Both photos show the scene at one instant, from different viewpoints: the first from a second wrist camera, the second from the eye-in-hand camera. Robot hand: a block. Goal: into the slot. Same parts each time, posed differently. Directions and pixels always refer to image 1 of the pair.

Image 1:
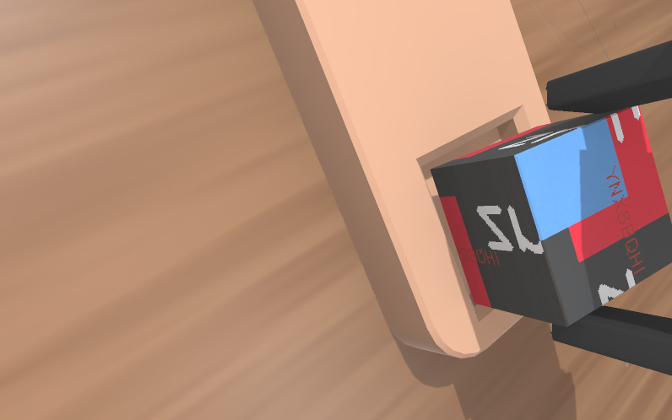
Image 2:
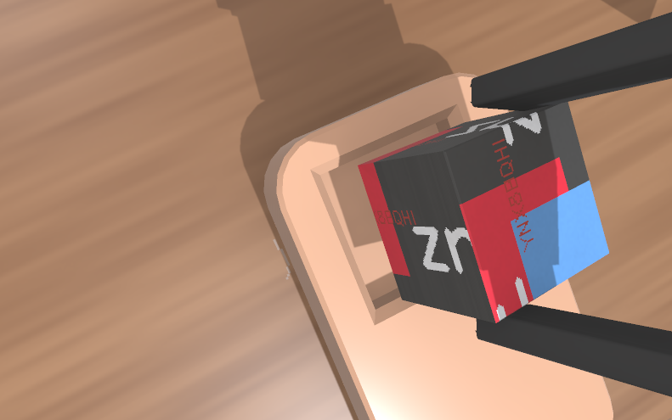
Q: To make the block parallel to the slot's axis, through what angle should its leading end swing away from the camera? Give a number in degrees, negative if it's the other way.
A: -11
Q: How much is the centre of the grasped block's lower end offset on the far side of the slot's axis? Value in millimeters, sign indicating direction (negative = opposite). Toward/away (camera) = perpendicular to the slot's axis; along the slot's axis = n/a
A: -2.3
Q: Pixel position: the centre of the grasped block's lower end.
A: (505, 211)
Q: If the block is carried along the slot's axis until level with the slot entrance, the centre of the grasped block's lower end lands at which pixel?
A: (495, 212)
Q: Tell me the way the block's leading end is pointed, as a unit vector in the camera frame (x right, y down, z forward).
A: [-0.38, 0.02, 0.92]

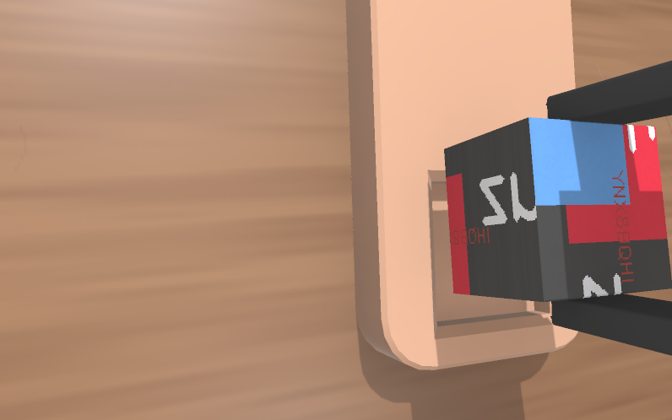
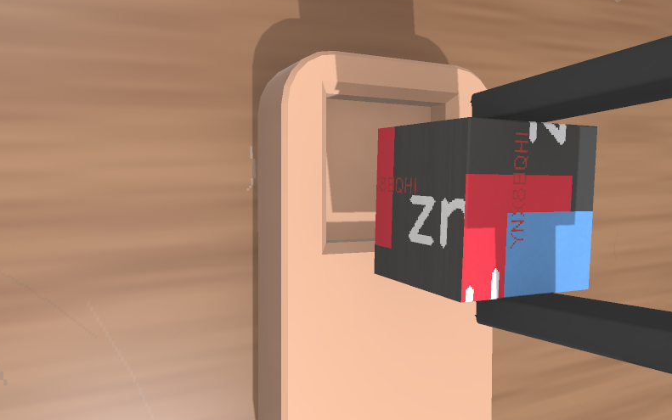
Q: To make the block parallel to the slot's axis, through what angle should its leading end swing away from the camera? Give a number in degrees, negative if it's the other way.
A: 0
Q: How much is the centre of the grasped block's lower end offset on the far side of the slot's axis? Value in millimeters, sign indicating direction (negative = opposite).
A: -4.1
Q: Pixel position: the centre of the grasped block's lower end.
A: (506, 219)
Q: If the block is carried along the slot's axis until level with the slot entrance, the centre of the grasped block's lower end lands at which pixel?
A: (482, 220)
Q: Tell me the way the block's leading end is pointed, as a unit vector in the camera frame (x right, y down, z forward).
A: [-0.38, 0.10, 0.92]

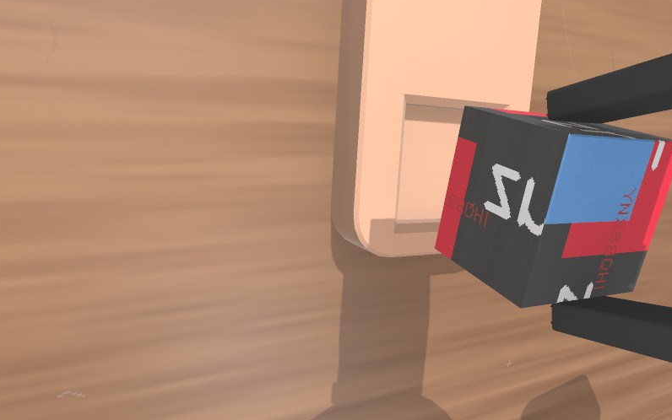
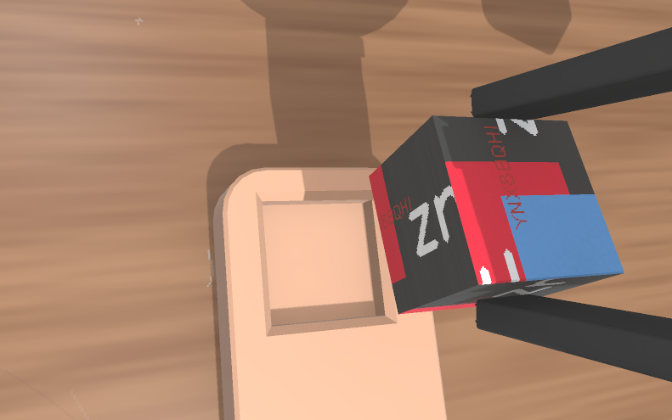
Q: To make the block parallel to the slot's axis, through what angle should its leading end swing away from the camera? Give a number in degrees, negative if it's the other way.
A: 1
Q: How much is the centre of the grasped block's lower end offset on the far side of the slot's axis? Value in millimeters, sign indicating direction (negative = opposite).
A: -11.8
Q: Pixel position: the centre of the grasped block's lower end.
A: (503, 180)
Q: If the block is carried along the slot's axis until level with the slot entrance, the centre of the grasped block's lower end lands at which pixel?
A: (415, 166)
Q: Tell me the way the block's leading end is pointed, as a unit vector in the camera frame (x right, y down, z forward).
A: [-0.44, -0.34, 0.83]

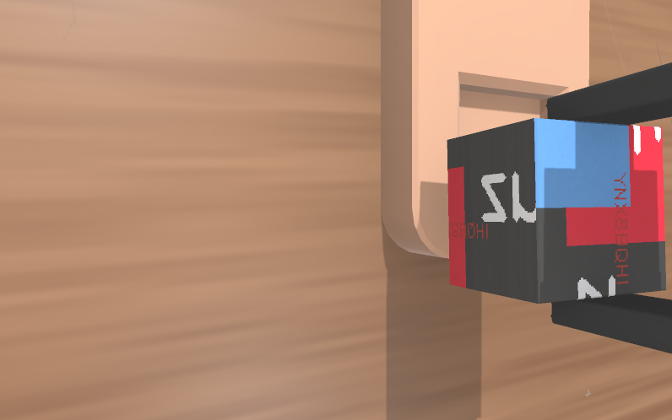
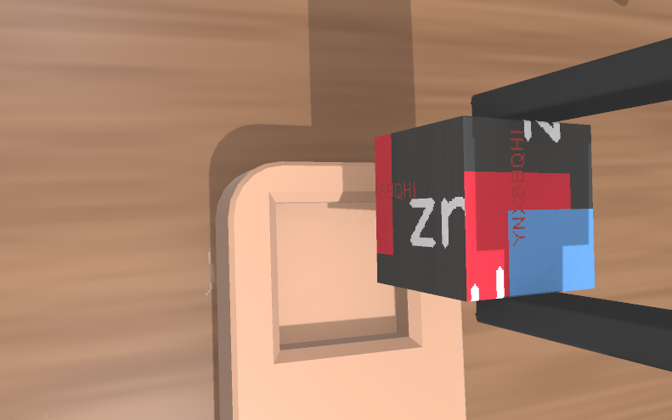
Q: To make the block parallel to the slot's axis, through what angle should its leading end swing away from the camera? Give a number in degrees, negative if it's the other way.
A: -5
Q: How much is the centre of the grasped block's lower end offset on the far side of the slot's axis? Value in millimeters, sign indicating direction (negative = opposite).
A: -14.0
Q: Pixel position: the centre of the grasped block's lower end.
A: (505, 211)
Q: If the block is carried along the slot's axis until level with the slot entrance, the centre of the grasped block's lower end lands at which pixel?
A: (470, 210)
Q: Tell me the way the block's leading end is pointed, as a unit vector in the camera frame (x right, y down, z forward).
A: [-0.38, 0.02, 0.92]
